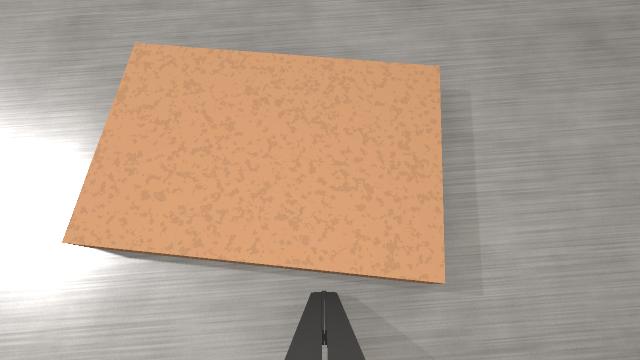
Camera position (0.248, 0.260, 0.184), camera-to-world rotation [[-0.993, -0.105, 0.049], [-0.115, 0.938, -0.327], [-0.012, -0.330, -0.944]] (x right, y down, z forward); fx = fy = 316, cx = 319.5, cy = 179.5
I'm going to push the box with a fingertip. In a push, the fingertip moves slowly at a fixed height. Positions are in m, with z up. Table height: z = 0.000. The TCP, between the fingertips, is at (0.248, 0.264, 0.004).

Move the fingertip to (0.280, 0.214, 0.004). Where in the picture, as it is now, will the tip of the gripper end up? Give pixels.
(279, 200)

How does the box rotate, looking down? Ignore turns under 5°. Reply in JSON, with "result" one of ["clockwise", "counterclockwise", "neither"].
{"result": "neither"}

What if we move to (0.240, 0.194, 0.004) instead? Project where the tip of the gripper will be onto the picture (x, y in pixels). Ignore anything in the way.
(349, 176)
